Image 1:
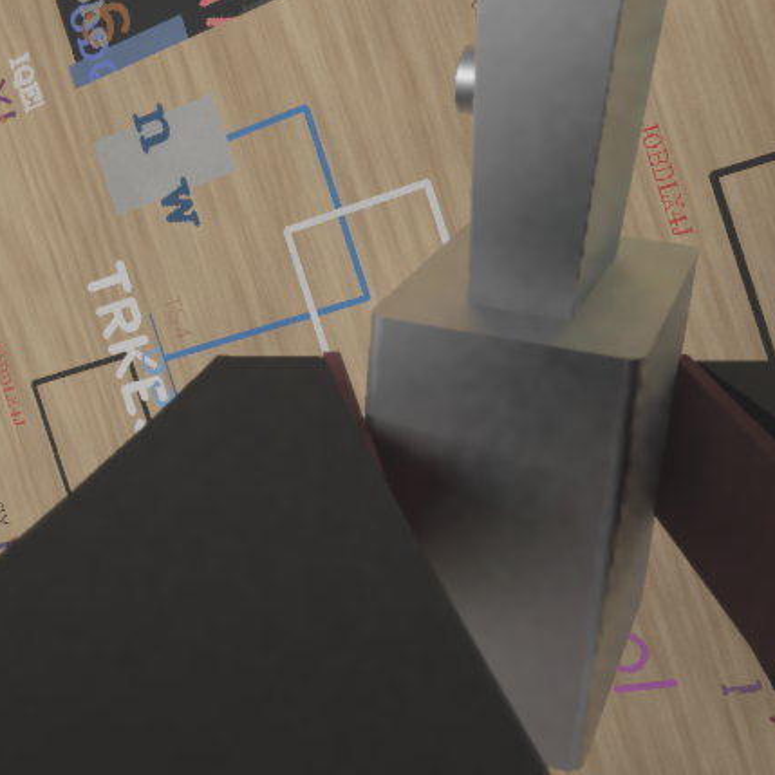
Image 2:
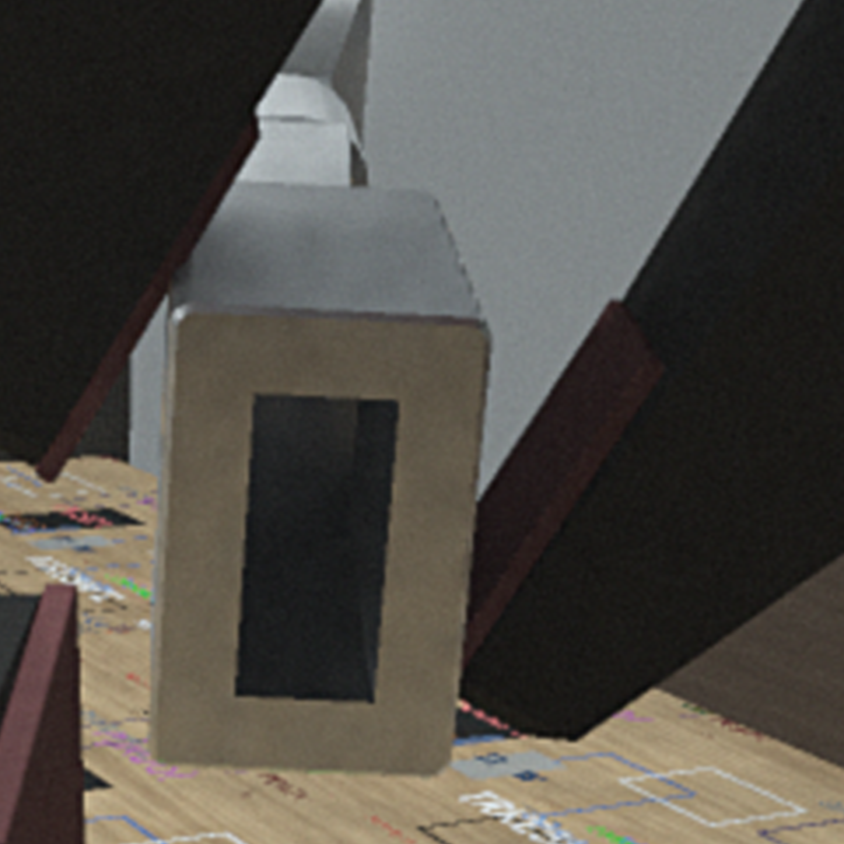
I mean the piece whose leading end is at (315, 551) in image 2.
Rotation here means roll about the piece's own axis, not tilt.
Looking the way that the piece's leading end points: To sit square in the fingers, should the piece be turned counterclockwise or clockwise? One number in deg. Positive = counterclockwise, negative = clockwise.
27
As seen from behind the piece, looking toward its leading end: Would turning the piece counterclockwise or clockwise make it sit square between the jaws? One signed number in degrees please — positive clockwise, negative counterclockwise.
-27
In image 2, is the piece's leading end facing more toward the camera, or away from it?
toward
